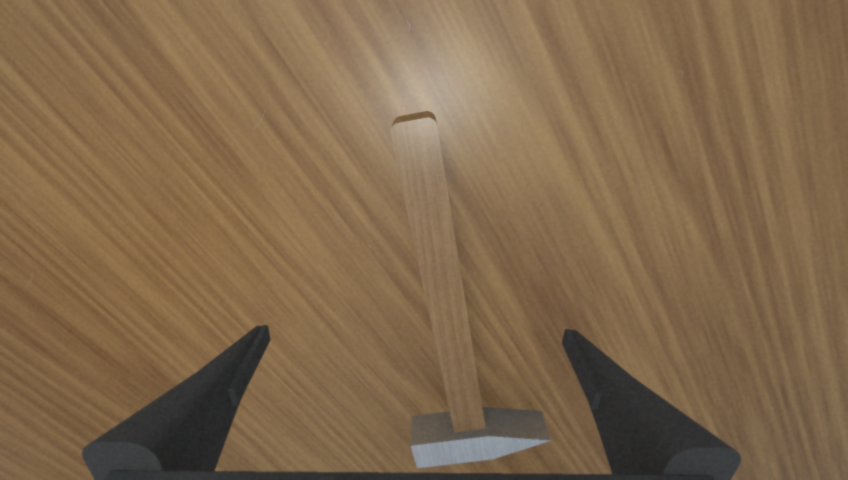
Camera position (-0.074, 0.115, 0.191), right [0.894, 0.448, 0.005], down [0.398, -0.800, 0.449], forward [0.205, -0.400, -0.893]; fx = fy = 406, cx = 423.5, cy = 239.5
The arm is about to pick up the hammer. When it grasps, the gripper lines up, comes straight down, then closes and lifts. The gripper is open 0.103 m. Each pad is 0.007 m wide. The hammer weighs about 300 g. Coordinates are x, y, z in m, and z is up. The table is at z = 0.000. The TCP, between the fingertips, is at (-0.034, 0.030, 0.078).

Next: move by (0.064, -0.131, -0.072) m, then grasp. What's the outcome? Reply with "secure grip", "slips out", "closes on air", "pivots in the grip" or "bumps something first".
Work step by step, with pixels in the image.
Open fingertips: (340, 433) and (493, 435)
Their height above the table: 0.006 m
Way in: a finger hits the hammer at (498, 455).
Answer: bumps something first

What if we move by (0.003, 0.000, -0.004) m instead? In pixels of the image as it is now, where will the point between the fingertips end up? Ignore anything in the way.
(425, 330)

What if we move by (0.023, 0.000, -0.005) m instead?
(471, 345)

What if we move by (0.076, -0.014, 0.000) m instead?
(570, 425)

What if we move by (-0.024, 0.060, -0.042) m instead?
(430, 124)

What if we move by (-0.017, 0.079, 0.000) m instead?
(490, 101)

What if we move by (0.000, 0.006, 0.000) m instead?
(424, 321)

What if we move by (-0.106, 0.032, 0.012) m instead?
(77, 115)

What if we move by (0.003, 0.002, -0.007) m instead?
(427, 319)
